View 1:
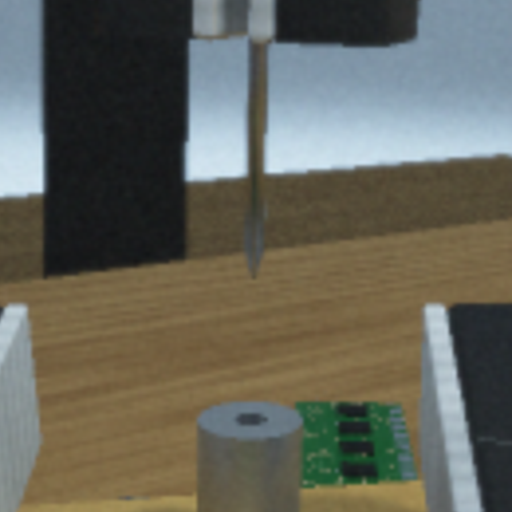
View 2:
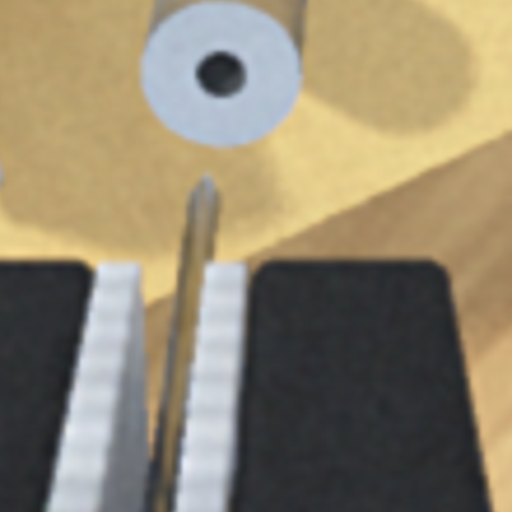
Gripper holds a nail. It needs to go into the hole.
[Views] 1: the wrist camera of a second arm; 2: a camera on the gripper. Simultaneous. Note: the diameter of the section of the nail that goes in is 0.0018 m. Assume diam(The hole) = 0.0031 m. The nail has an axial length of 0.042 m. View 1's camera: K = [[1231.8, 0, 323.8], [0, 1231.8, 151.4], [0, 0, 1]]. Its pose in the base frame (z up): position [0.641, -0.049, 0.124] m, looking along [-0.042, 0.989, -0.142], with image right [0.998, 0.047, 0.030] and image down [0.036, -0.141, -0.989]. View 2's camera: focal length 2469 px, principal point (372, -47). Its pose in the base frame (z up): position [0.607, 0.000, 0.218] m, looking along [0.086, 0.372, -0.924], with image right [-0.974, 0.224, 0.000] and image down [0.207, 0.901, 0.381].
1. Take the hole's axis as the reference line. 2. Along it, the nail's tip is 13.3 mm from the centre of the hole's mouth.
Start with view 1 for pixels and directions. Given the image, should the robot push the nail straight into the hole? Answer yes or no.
Yes. It's lined up and straight, so slide it straight in.
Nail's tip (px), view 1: (253, 279)
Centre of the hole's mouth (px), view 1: (250, 419)
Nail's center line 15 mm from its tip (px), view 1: (257, 116)
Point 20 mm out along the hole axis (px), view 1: (255, 207)
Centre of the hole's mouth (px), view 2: (221, 74)
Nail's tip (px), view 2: (207, 176)
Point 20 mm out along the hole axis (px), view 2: (200, 235)
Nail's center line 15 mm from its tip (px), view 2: (189, 316)
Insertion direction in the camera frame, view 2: [0.00, -0.38, 0.92]
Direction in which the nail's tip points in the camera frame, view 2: [0.00, -0.38, 0.92]
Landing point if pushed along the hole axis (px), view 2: (221, 74)
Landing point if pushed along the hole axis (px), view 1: (250, 419)
